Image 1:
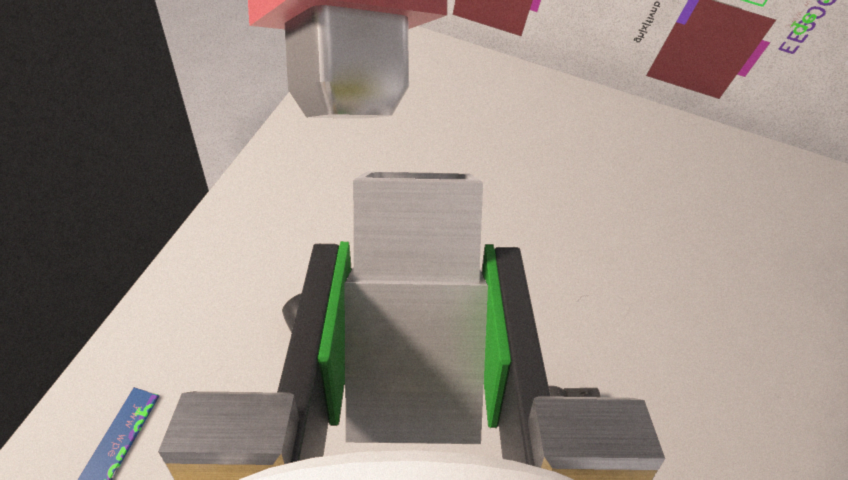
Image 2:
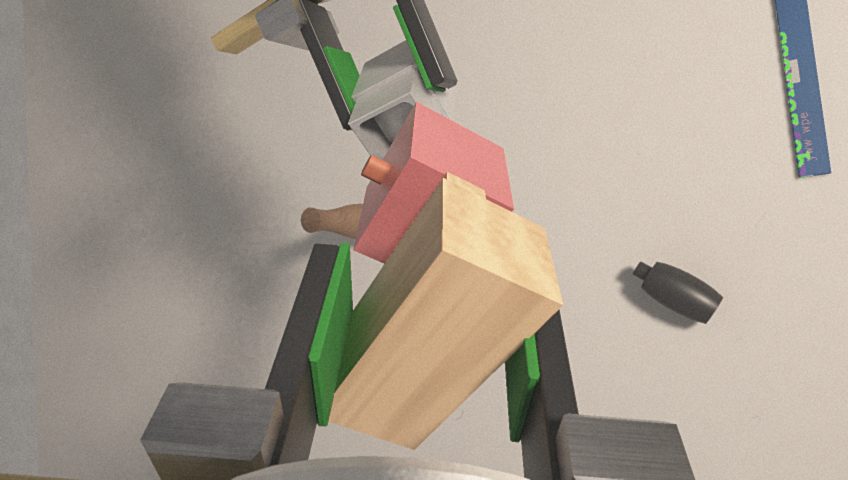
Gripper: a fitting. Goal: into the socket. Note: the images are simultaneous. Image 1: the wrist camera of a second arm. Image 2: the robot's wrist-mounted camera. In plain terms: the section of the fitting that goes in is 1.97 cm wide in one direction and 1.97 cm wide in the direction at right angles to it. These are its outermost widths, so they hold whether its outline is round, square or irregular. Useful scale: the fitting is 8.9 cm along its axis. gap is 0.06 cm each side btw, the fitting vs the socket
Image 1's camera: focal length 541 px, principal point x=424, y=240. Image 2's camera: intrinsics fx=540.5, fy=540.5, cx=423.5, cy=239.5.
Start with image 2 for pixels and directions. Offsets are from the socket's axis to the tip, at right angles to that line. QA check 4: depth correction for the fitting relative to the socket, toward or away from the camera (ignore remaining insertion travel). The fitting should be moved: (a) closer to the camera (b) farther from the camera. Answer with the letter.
b
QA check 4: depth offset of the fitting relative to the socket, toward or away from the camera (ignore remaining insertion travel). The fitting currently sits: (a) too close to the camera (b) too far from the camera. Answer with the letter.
a
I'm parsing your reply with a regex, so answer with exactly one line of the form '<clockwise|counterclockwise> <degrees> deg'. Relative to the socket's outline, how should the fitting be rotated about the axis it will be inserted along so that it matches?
clockwise 32 deg
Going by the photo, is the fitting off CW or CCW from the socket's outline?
It's off 32° CCW.
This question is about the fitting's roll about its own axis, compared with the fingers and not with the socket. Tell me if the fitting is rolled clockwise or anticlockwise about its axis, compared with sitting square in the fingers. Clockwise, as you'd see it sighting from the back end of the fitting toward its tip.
clockwise
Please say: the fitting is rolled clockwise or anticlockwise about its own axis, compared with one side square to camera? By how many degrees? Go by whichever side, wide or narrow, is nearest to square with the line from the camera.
clockwise, 28°
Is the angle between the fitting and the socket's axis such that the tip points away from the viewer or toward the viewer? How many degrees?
away, 1°
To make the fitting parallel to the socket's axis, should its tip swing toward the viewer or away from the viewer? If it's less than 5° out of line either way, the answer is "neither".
neither
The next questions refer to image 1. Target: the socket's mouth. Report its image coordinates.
x=418, y=175
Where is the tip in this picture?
x=348, y=116
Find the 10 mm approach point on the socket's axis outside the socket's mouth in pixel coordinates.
x=419, y=126
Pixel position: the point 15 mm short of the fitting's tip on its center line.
x=345, y=39
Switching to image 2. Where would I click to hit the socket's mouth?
x=397, y=138
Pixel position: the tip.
x=434, y=137
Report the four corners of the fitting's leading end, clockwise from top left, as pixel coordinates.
x=425, y=108, x=465, y=129, x=442, y=164, x=403, y=144
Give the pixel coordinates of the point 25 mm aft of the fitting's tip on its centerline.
x=432, y=180
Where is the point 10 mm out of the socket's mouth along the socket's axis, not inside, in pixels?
x=394, y=153
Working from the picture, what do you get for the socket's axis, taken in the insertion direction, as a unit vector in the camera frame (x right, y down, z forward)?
[0.06, -0.63, 0.78]
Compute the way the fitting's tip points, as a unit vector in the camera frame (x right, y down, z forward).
[0.03, -0.62, 0.79]
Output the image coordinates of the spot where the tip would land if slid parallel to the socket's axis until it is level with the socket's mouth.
x=435, y=120
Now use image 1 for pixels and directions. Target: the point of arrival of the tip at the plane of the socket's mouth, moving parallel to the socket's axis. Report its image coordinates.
x=348, y=174
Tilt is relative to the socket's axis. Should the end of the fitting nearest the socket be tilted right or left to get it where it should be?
left
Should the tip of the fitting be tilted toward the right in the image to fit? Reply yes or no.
no
